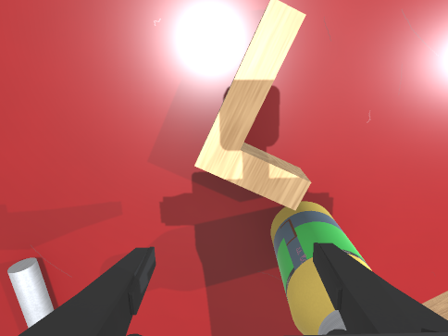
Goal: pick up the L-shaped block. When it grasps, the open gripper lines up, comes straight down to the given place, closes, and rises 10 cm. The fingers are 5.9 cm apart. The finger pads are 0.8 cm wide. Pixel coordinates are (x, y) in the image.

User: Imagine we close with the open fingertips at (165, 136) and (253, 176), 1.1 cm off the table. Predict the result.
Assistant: A finger hits the L-shaped block on the way in.
